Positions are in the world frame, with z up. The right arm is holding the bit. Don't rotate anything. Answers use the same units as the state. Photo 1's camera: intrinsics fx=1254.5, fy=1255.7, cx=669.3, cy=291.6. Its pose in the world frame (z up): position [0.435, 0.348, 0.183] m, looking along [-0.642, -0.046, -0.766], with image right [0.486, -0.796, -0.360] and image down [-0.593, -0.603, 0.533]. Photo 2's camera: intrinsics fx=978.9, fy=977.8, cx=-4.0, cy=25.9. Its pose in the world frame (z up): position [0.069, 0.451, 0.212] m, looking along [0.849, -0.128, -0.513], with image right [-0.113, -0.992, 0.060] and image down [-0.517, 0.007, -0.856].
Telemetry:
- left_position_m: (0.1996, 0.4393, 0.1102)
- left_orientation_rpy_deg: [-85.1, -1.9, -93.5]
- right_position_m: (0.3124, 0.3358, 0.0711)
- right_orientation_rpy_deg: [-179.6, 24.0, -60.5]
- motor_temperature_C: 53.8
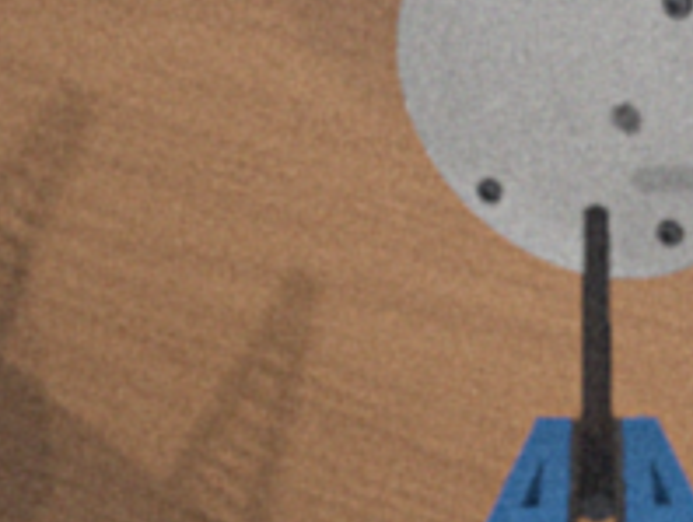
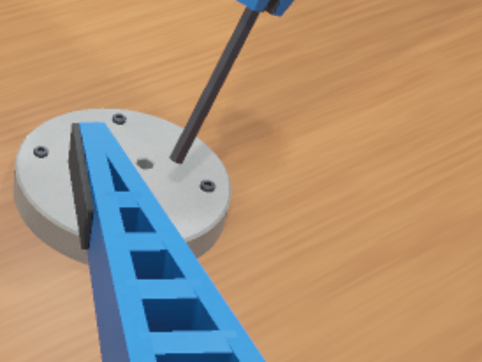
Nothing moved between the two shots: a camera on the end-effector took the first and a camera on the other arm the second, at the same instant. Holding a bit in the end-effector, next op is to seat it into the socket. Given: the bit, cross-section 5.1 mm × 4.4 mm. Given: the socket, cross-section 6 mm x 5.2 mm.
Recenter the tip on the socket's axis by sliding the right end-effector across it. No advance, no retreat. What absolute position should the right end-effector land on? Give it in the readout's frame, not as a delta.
(0.3241, 0.3413, 0.0711)
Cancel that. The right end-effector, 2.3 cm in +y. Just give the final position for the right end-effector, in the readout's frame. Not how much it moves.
(0.3124, 0.3588, 0.0711)
